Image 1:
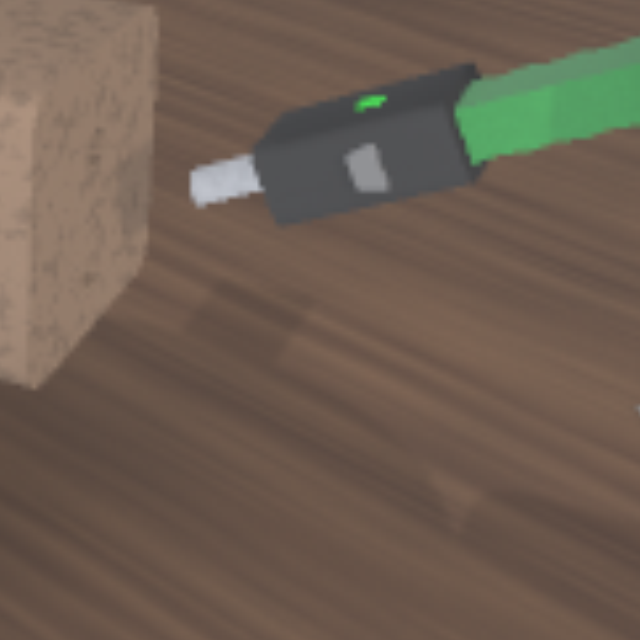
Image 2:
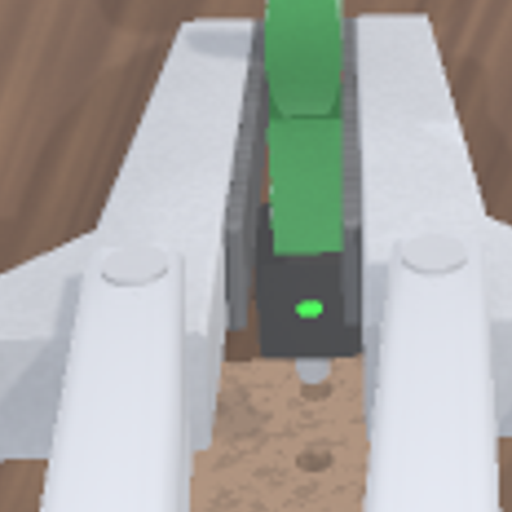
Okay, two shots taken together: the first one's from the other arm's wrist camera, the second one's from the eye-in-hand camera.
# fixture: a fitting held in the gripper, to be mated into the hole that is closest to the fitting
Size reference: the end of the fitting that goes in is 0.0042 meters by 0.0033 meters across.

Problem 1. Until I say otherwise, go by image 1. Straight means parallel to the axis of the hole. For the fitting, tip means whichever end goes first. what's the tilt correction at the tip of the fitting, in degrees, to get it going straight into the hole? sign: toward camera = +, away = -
+13°
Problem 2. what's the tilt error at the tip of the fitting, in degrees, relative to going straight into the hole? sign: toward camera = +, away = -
-13°
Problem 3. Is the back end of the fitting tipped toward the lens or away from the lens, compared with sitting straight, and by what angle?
Toward the lens, 13°
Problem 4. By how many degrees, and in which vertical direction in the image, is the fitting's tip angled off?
23° down
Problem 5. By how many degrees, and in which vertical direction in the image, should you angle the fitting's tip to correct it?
23° up
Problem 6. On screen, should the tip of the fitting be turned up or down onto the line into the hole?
up
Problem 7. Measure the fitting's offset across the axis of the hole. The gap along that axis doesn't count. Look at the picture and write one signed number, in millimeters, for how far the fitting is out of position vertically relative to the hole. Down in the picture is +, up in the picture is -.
+1.9 mm
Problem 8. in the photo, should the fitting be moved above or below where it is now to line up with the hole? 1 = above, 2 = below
1
